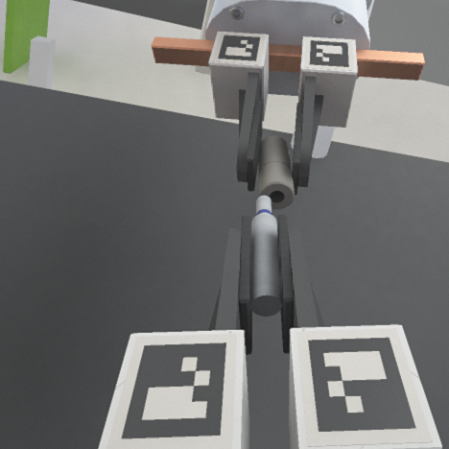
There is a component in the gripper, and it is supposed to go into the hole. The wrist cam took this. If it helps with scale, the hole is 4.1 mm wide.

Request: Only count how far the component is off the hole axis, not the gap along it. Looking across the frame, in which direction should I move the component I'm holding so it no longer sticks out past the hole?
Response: To the right.
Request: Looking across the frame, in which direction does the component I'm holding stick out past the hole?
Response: To the left.
